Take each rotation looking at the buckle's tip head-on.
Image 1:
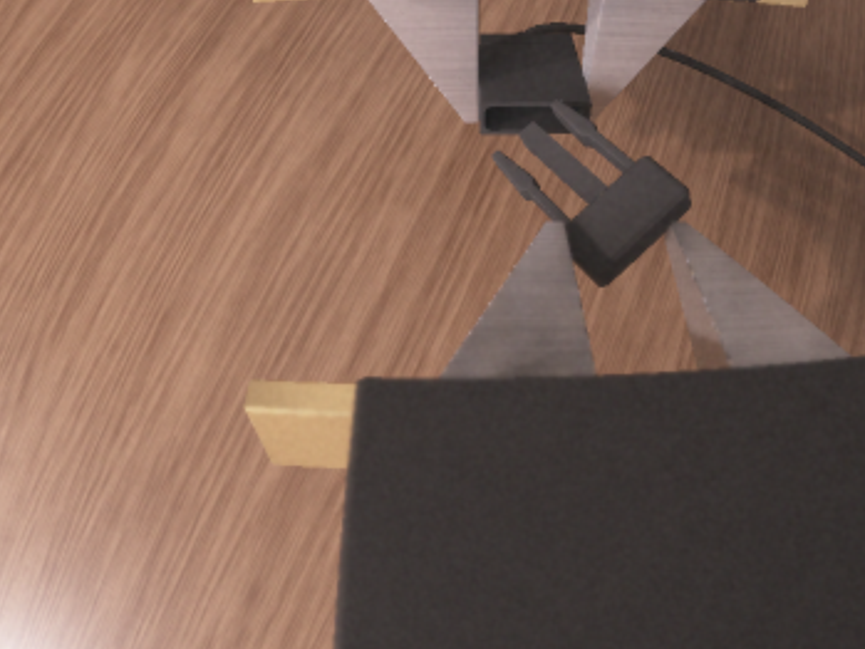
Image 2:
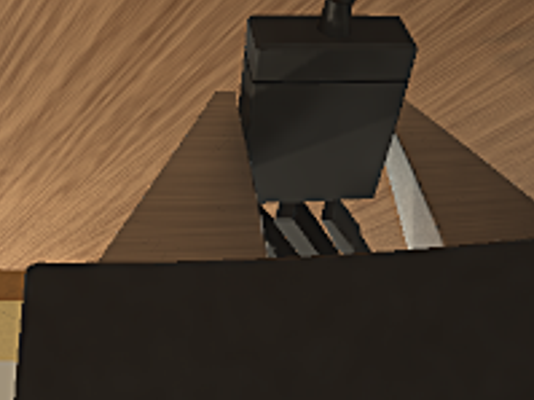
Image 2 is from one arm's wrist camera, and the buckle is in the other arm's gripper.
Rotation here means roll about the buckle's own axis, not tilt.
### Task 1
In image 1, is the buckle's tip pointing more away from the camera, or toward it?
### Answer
Away

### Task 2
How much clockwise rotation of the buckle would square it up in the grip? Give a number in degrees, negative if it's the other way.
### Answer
-27

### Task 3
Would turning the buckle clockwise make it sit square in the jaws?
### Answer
No

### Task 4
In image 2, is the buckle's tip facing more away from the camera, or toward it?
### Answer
Toward
